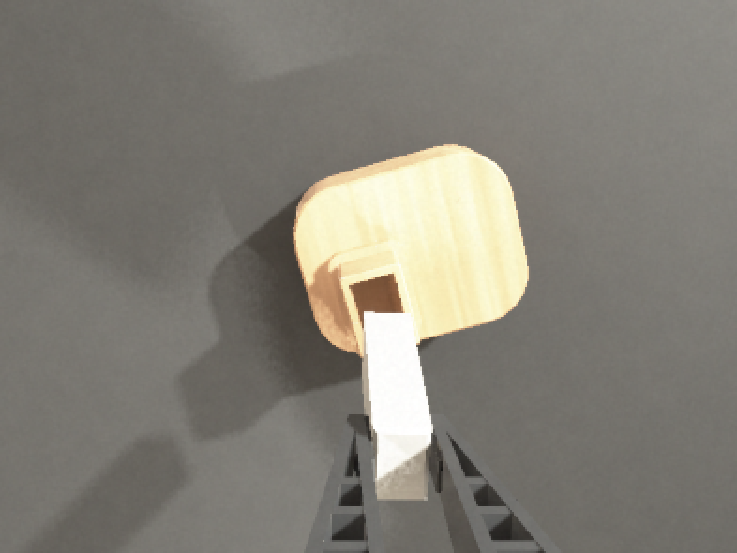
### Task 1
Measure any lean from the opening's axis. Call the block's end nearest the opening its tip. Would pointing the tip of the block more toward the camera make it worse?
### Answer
Yes

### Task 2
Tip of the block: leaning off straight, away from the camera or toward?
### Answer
Toward

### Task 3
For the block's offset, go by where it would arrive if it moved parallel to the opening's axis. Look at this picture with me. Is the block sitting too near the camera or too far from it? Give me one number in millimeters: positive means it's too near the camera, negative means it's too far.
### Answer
-3.5 mm

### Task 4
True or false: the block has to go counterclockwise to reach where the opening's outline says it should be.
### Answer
True.

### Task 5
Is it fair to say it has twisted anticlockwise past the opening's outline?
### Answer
No

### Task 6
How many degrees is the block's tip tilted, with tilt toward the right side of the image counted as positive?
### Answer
3°

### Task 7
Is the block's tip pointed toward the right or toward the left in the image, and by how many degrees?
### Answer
Toward the right, 3°

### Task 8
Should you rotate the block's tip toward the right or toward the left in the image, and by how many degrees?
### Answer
Toward the left, 3°
